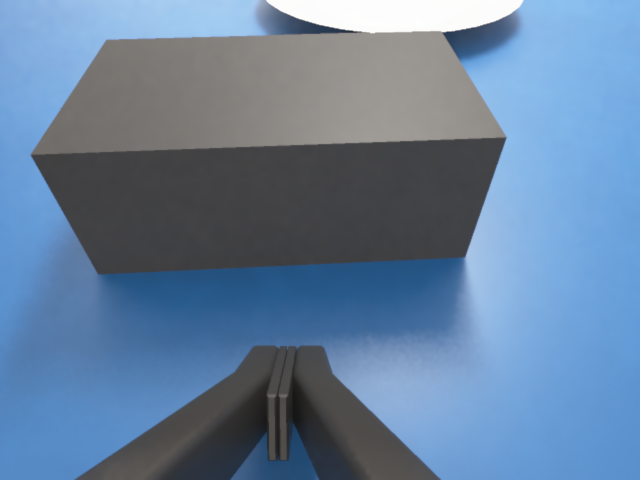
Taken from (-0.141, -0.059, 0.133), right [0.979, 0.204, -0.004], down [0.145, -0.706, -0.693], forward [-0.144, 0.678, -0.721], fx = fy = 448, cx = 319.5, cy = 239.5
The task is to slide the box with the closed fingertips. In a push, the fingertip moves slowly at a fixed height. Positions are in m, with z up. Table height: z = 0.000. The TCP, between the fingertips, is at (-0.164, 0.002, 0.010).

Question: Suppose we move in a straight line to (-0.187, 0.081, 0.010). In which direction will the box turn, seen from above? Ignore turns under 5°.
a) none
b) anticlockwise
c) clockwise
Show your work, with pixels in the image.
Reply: The push goes from (288, 371) to (283, 193).
In the image, it goes mostly up.
The center of mass is at (280, 144). Projected to the push's height, it's at (282, 179).
The push's line passes through the center of mass.
Pushing up, through the center of mass, slides it with almost no turn.
Answer: a

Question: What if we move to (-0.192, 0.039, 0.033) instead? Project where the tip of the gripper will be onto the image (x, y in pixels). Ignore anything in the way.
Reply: (230, 218)

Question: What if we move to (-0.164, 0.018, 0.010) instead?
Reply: (300, 326)
